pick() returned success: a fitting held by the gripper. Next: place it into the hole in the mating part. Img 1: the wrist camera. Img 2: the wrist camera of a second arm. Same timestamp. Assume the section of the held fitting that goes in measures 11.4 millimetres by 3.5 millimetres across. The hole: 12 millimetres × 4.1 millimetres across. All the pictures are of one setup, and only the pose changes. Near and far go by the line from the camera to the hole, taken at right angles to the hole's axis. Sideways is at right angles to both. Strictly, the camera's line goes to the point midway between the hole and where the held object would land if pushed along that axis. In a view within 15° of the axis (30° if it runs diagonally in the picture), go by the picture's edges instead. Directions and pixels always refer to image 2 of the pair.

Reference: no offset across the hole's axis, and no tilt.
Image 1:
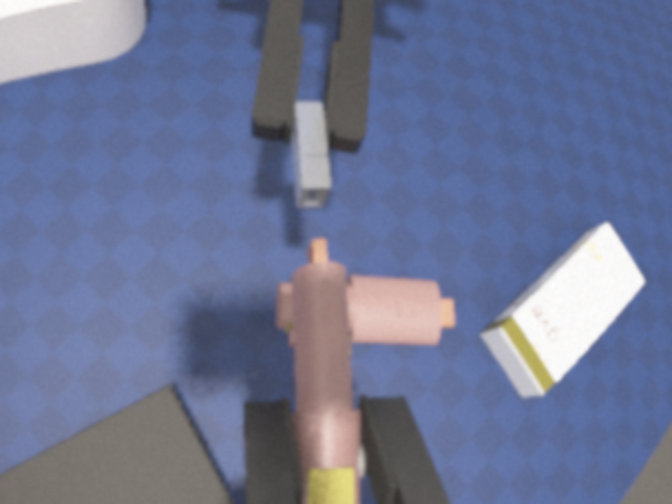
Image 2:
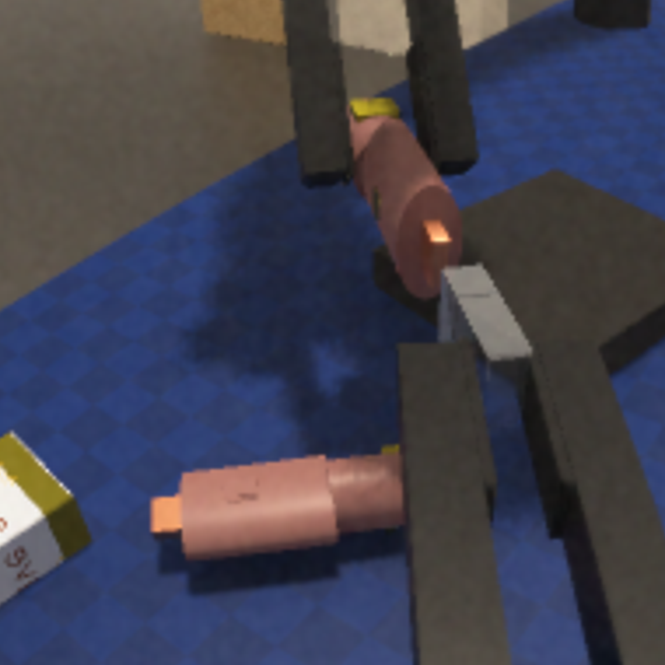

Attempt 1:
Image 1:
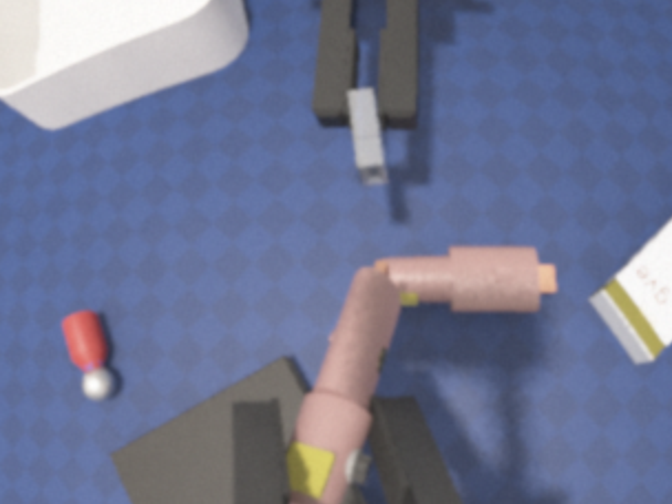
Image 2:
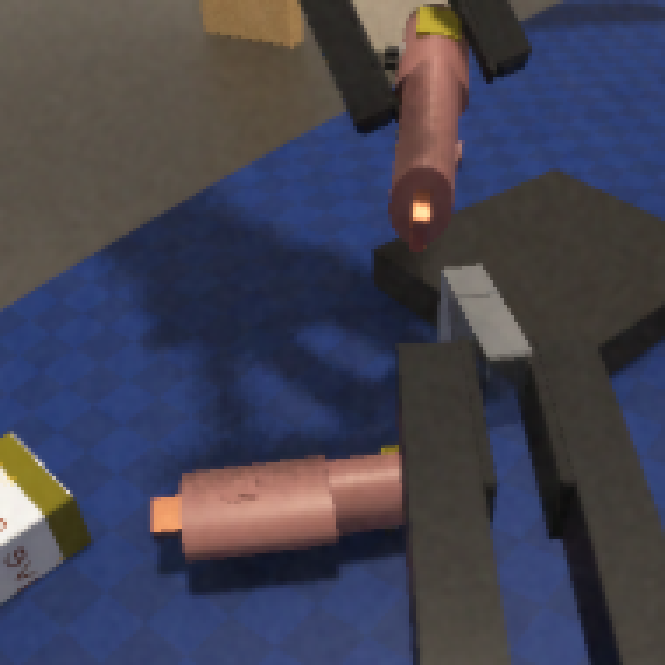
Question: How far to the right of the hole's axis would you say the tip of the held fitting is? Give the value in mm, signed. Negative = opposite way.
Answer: -1.3
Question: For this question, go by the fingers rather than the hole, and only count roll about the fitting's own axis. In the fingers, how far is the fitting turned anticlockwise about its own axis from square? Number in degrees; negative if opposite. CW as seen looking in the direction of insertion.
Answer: 20
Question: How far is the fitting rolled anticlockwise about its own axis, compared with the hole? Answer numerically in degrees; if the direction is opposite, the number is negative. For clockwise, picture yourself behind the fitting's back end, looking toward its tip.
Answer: 2
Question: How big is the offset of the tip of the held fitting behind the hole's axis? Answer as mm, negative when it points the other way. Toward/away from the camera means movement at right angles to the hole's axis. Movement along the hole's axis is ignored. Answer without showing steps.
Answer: 2.1
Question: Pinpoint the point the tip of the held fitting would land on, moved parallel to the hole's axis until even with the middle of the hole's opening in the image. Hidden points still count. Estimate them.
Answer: (457, 313)
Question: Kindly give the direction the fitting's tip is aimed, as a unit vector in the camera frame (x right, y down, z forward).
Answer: [-0.11, 0.83, -0.55]
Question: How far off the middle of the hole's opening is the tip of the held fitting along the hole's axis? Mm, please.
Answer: 30.5 mm

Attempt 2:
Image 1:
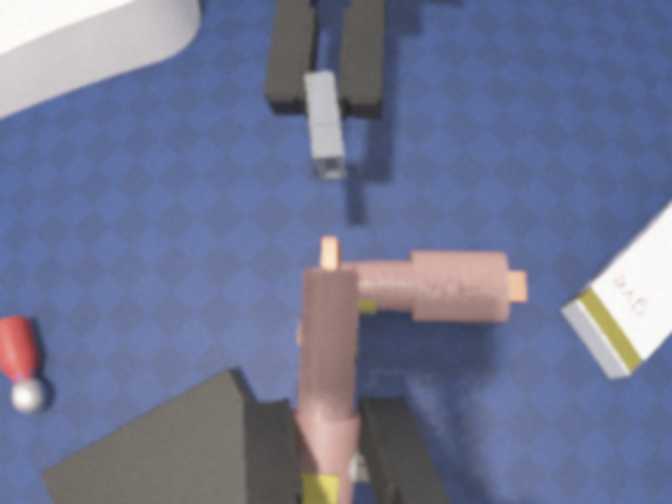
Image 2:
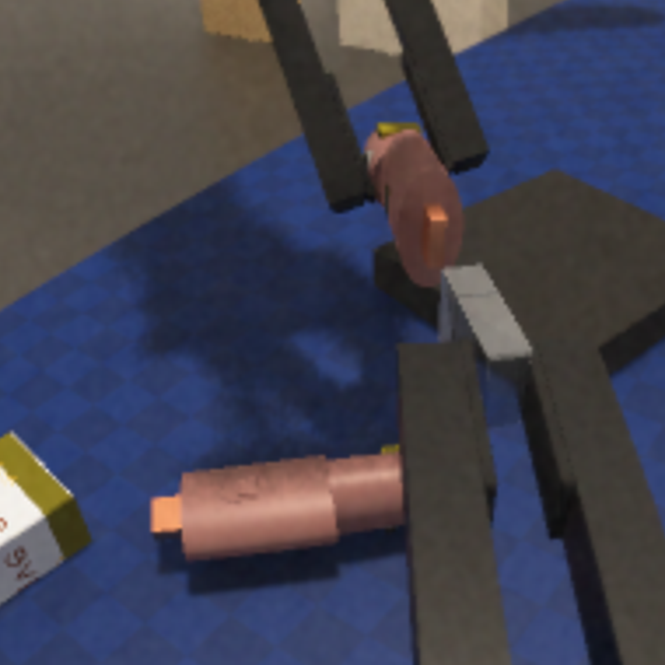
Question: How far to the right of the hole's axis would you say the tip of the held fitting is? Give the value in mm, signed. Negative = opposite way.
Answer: 1.4
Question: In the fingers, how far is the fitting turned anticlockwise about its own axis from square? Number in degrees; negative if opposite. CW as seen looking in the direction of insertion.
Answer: 18
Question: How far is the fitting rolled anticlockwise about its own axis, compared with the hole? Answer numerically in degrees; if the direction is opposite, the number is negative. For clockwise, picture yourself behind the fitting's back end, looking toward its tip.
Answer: 2
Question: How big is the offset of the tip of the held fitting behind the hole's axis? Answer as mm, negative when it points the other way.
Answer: -0.3
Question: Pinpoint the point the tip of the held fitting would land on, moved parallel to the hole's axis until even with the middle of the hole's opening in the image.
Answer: (466, 297)
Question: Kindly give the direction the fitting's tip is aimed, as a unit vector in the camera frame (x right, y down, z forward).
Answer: [0.08, 0.42, -0.90]
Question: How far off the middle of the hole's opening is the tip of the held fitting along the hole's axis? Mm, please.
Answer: 21.2 mm

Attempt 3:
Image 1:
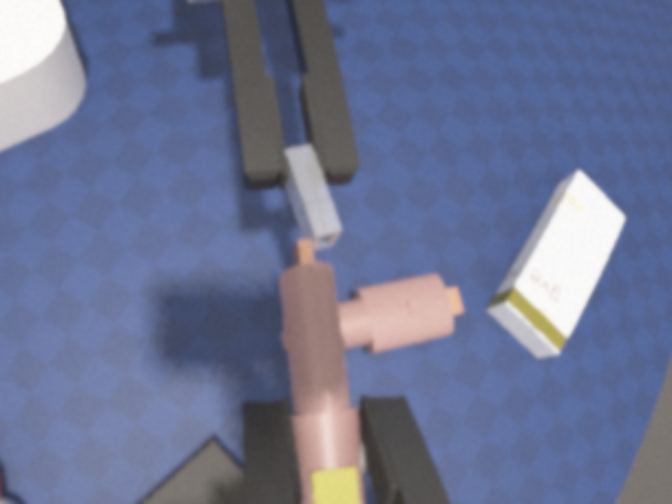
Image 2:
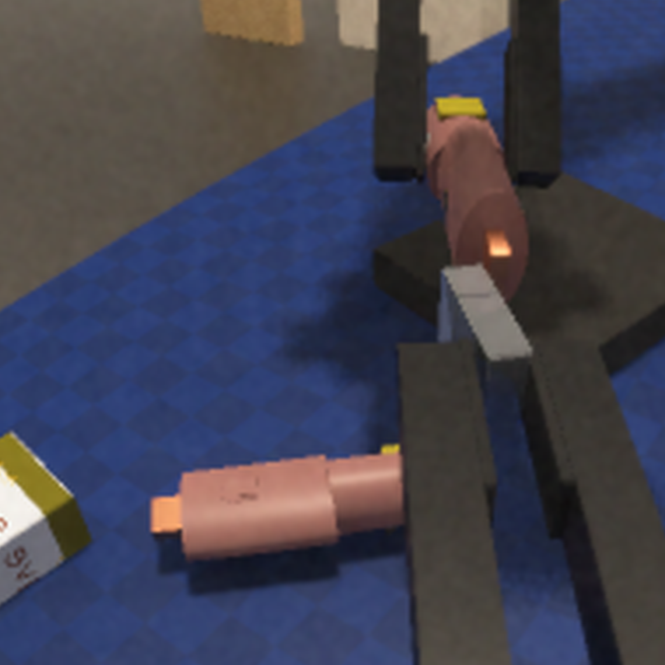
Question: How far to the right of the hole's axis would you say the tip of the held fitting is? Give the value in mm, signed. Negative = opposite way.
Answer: 8.5
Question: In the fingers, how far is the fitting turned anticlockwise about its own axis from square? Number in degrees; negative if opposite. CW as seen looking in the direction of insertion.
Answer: 0
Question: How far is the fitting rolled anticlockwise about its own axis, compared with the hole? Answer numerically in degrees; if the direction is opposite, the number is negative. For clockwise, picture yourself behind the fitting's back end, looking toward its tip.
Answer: 0
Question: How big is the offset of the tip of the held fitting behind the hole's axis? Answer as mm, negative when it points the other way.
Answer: -0.3
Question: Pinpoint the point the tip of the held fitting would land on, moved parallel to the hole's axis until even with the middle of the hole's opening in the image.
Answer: (498, 278)
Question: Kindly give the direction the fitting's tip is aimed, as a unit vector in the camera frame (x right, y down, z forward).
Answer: [0.02, 0.56, -0.83]
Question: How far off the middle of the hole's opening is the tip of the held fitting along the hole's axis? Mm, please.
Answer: 0.4 mm
